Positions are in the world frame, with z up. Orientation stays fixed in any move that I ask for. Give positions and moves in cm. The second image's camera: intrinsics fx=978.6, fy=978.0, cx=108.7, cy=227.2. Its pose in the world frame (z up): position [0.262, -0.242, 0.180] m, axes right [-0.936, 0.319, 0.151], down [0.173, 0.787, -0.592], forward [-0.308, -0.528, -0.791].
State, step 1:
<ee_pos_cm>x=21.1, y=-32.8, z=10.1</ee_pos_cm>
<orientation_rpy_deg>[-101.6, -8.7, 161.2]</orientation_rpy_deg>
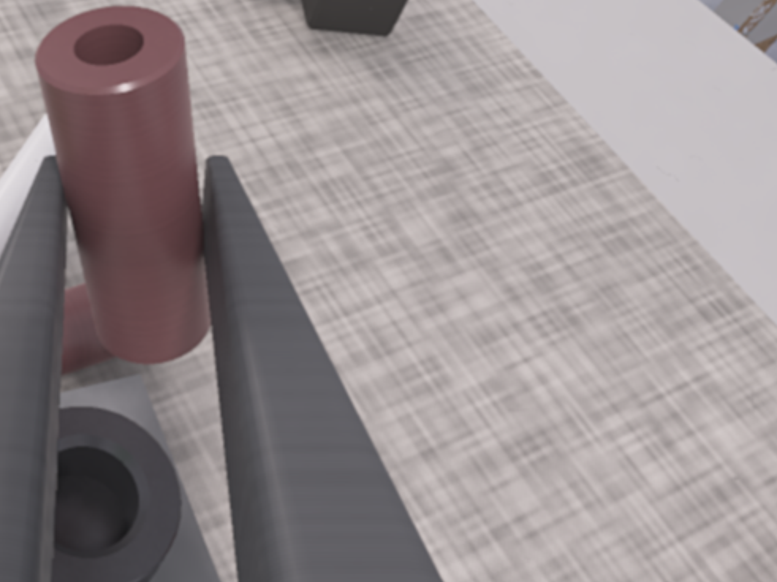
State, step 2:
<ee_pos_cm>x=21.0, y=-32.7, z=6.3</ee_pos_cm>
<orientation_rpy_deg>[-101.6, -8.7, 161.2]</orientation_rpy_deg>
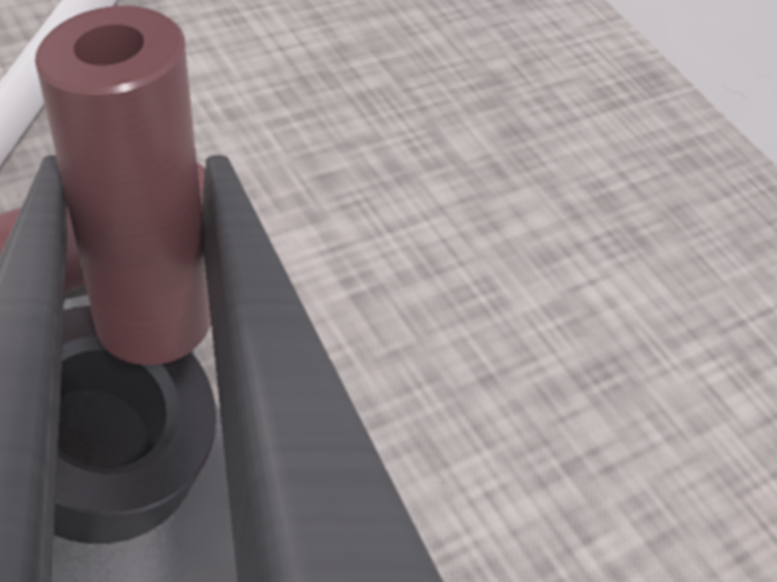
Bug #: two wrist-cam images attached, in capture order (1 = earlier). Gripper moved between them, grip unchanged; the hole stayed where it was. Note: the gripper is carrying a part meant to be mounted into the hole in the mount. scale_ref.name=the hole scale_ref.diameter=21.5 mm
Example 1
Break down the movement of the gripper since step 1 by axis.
x=-0.1, y=0.1, z=-3.8
